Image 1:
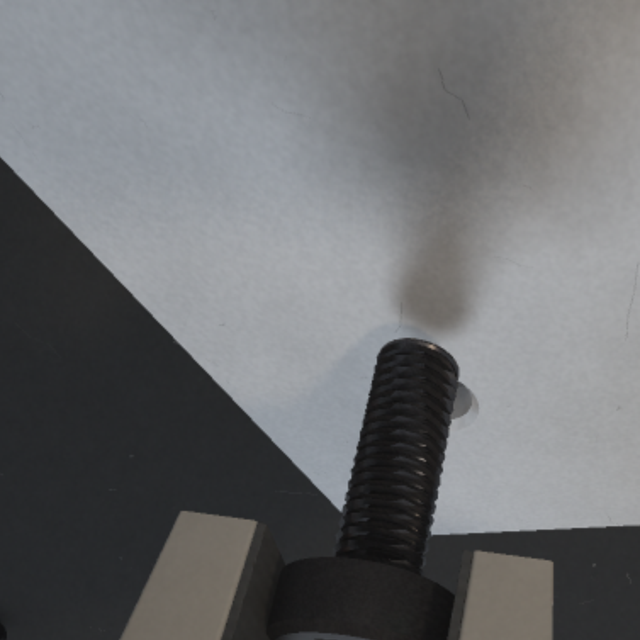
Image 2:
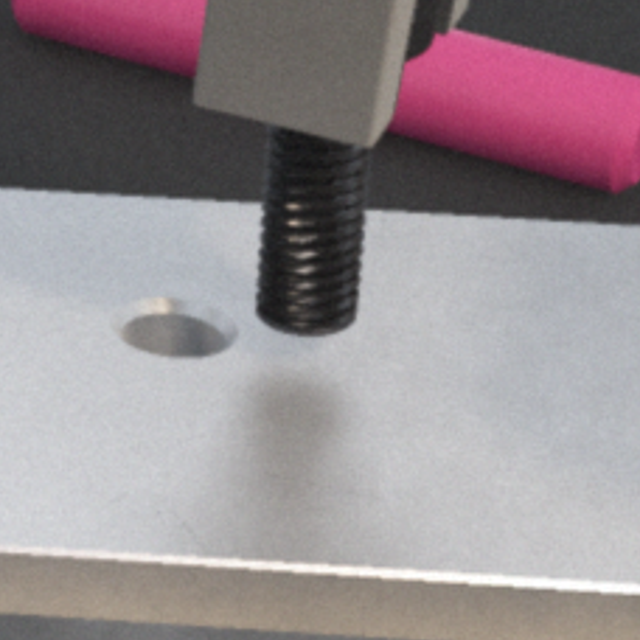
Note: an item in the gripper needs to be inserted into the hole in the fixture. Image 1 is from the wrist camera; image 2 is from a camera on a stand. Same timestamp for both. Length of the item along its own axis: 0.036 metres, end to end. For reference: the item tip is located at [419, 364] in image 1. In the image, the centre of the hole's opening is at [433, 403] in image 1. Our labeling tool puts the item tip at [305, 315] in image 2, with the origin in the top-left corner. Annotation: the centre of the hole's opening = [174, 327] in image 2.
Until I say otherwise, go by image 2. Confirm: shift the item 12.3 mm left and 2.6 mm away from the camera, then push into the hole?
No. Swing the item's rear end 3° right, pivoting on its tip. Then make that move, and guide it straight in.
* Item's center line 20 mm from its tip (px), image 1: [387, 517]
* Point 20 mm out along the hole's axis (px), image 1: [406, 533]
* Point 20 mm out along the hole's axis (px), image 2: [196, 141]
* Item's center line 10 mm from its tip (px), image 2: [313, 220]
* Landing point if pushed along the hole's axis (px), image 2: [299, 355]
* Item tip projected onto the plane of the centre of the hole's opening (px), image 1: [425, 335]
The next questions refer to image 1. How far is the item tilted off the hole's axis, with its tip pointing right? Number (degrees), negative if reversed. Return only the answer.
-1
